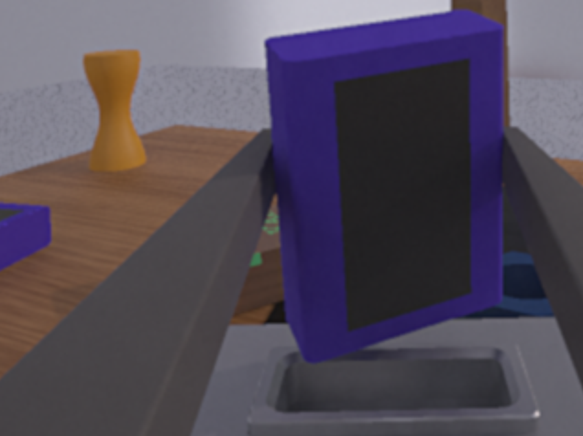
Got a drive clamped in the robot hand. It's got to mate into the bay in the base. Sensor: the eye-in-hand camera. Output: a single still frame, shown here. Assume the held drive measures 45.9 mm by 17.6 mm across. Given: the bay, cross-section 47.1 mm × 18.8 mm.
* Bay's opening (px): (392, 377)
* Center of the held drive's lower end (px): (395, 307)
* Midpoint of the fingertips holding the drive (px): (390, 149)
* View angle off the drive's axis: 53°
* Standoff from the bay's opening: 10 mm
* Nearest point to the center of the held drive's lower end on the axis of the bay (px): (391, 328)
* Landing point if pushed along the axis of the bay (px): (396, 353)
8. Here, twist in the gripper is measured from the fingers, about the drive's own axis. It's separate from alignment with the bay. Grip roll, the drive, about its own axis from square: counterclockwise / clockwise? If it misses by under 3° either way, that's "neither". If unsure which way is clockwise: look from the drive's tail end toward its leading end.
Counterclockwise
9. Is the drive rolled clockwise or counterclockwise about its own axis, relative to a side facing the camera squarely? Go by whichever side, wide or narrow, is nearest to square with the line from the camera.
Counterclockwise
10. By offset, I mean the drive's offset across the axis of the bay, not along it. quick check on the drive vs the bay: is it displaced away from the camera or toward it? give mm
away from the camera, 9 mm
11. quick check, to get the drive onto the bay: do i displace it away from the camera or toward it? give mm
toward the camera, 9 mm
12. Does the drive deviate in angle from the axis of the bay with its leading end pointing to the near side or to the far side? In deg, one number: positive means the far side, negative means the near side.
11
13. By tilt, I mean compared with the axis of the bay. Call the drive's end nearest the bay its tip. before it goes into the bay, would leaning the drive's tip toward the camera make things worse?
no
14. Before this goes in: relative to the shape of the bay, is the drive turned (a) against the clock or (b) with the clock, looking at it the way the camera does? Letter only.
a
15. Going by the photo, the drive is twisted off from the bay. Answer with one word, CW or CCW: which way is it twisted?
CCW
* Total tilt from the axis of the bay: 11°
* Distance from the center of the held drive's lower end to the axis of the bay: 9 mm
